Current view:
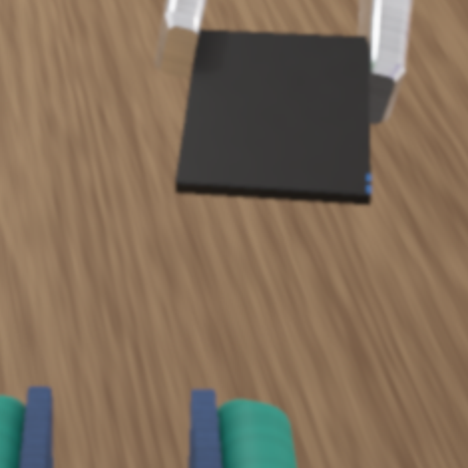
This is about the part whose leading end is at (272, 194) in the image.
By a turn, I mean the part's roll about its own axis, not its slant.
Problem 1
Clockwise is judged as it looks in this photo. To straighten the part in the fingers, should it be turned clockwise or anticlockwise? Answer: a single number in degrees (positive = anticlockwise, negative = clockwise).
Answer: -12
